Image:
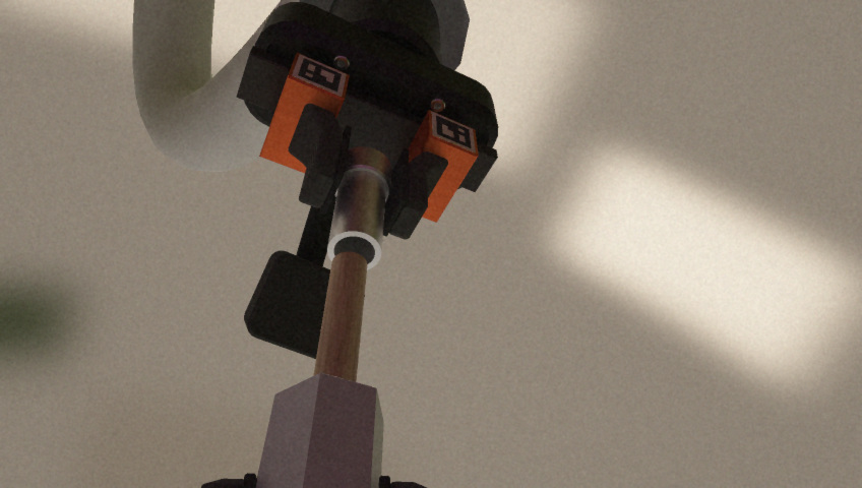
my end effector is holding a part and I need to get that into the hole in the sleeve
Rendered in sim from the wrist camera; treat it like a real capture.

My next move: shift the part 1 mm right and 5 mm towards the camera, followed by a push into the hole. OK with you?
No. That move goes the wrong way. Shift the part 1 mm right and 5 mm away from the camera. Then push it straight in.
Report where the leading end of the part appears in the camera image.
(349, 264)
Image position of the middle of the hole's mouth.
(354, 252)
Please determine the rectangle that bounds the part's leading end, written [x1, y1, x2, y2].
[331, 251, 367, 277]
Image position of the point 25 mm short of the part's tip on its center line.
(339, 344)
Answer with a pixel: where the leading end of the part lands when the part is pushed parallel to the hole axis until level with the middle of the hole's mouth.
(353, 237)
